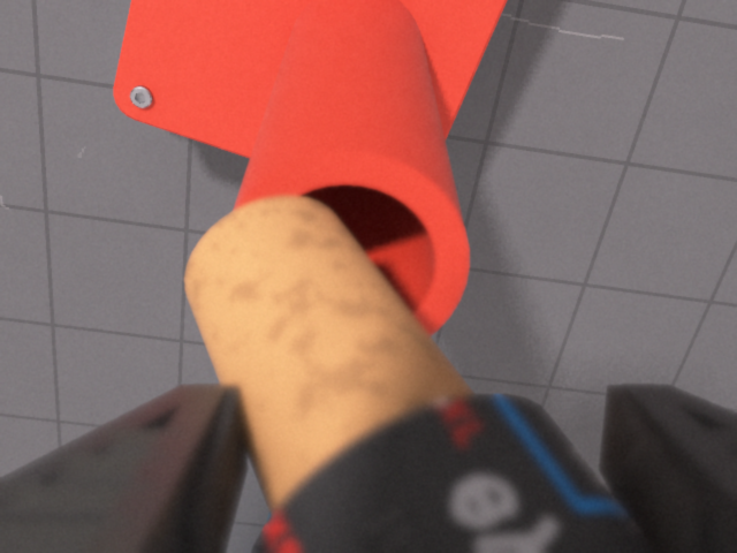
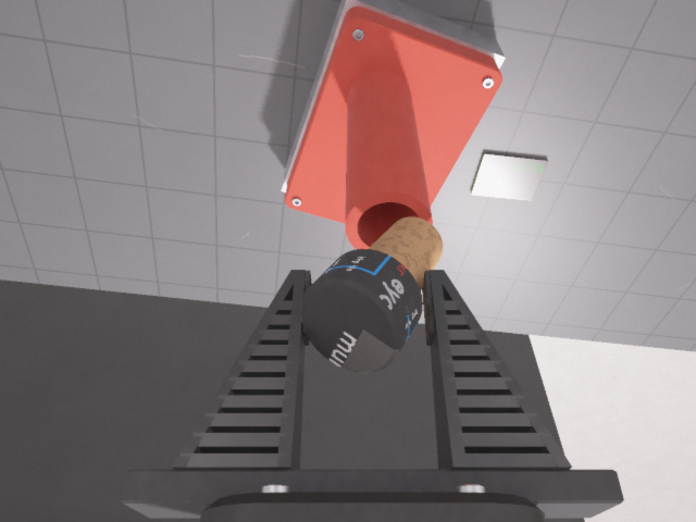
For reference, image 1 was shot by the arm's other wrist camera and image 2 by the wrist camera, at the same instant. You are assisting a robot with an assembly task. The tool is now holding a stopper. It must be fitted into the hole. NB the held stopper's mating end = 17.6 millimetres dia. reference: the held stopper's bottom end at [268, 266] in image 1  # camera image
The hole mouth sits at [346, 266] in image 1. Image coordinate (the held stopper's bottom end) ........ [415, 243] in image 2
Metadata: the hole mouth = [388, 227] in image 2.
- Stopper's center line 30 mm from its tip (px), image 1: [416, 528]
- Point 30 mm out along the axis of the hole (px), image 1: [336, 486]
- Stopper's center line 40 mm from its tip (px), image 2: [353, 319]
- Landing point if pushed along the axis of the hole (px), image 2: [414, 234]
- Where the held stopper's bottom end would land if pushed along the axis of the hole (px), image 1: [272, 245]
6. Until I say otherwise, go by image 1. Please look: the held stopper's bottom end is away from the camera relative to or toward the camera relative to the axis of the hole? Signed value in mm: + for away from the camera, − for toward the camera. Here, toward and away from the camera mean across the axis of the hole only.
-1
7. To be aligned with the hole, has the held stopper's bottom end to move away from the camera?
Yes
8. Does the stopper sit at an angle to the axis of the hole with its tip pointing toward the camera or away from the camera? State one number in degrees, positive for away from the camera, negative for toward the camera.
-9
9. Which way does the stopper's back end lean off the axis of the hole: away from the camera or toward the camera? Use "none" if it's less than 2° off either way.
Away
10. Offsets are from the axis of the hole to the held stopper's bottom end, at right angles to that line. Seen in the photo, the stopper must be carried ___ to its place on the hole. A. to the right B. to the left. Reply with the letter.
A
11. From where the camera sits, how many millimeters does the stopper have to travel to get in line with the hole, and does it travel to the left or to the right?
8 mm, to the right
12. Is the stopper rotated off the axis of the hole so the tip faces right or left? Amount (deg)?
Left, 27°
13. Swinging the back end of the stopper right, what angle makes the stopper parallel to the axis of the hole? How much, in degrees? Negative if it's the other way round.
-27
